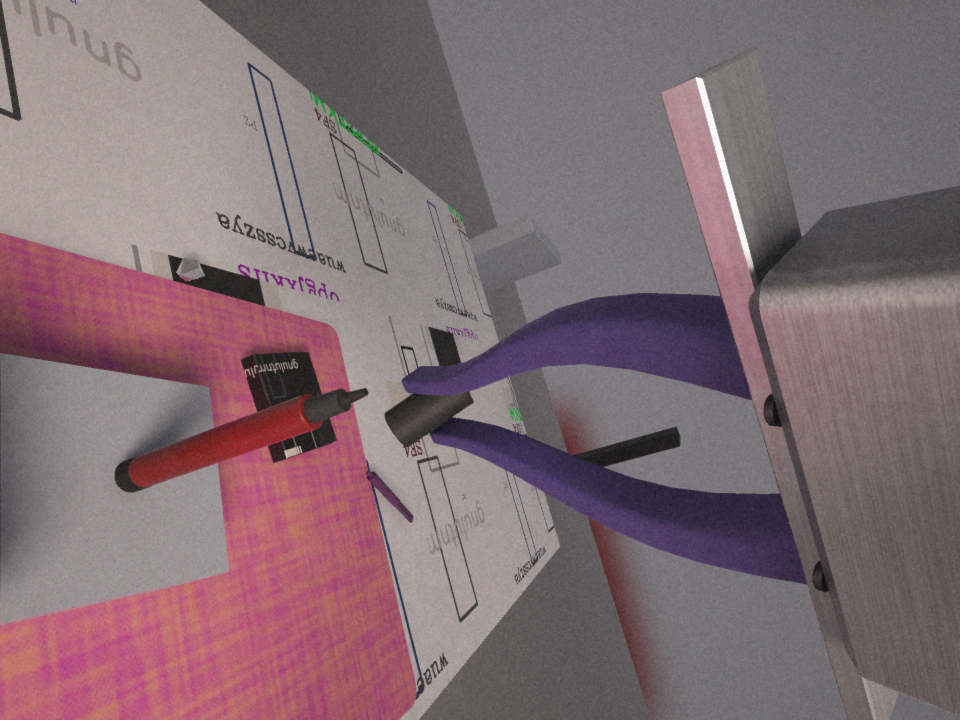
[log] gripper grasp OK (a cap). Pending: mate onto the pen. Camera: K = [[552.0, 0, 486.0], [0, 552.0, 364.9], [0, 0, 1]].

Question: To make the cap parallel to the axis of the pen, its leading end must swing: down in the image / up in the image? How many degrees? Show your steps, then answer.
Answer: Leading end at (396, 430)
20 mm back along its center line: (443, 398)
If it were straight, that would be at (446, 413)
The difference has a component of 15.4 px up in the image
At about 2.89 px/mm, that's 15.4 / 2.89 = 5.3 mm
Its tail end leans asin(5.3 / 20) = 15° that way, so its leading end points down in the image
=> up, 15°

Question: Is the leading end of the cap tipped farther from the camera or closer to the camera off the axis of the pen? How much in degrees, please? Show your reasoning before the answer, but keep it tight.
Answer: If it were straight, the cap would be seen about 62° from end-on
It's seen about 77° from end-on
Its tail end leans 77 - 62 = 15° farther from the camera, so its leading end points closer to the camera
=> closer, 15°

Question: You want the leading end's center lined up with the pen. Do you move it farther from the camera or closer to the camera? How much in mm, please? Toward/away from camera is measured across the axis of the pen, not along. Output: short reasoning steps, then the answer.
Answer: Leading end at (396, 430), pen at (366, 391)
Gap along the axis ≈ 8.6 mm
Pushed straight on, it lands at (375, 436)
Its miss has a component of 5.0 px closer to the camera
Scale that way ≈ 1.44 px/mm
Offset = 5.0 / 1.44 = 3.5 mm
=> farther, 3.5 mm
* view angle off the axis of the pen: 60°
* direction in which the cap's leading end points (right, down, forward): [-0.82, 0.56, 0.03]
